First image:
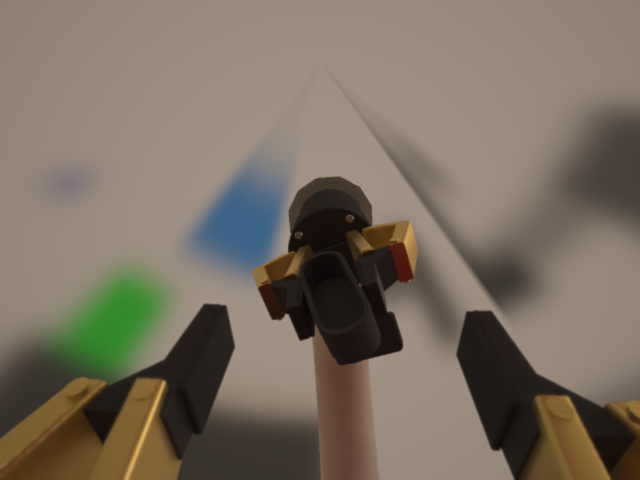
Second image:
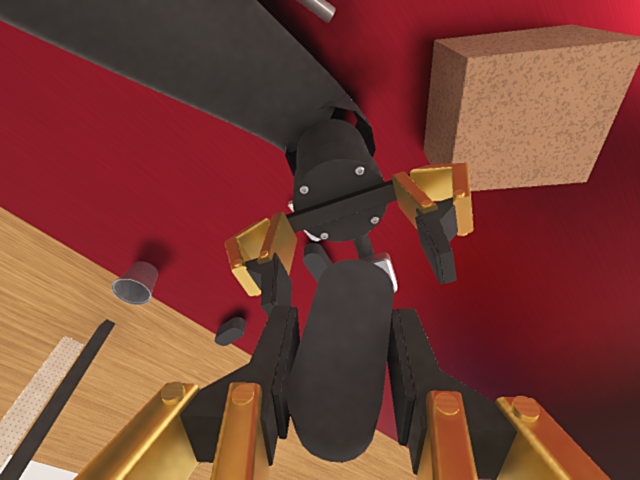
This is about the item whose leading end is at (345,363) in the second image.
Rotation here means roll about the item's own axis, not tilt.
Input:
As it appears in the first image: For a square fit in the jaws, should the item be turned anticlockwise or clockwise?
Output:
clockwise
